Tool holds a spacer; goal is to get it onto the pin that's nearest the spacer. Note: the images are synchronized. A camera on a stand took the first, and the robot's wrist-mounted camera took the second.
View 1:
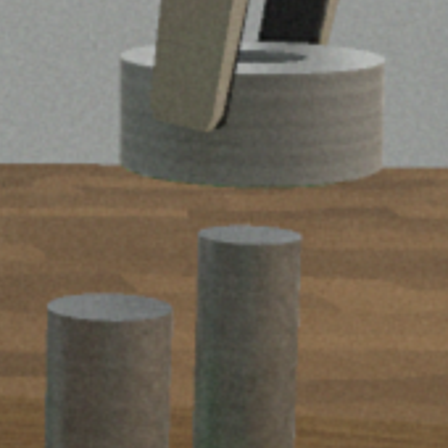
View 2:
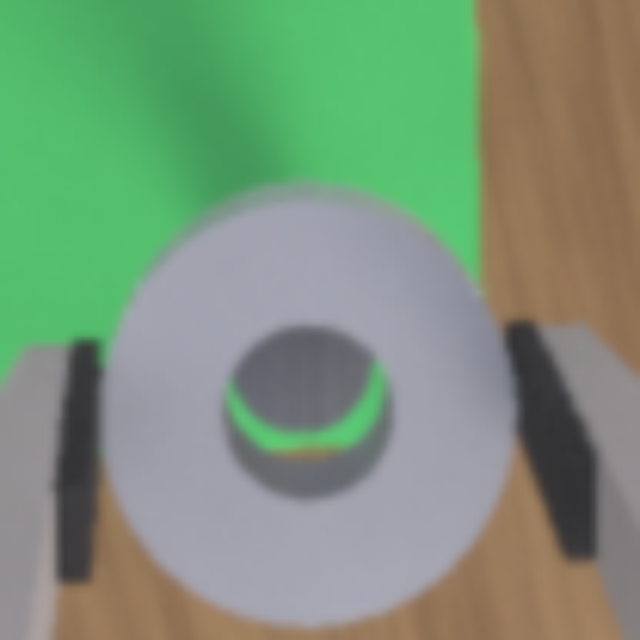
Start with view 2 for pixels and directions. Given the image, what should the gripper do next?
Swing the spacer's back end 2° to the right, pivoting on its leading end. Then slide it straight on.
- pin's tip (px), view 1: (249, 234)
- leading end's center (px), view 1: (250, 164)
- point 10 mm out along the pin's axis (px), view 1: (252, 152)
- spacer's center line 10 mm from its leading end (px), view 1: (251, 82)
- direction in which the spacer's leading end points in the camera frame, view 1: [-0.01, 0.99, 0.14]
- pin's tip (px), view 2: (301, 360)
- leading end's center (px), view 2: (305, 377)
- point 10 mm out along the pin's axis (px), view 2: (307, 384)
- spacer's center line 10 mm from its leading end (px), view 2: (307, 403)
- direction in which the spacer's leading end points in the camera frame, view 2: [-0.02, 0.09, 1.00]
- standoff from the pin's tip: 8.6 mm
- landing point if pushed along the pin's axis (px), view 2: (300, 357)
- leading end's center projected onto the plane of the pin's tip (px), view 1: (247, 234)
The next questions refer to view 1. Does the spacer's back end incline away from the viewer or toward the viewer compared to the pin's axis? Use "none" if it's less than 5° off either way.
none
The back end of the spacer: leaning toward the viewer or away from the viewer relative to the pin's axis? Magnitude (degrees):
toward, 2°
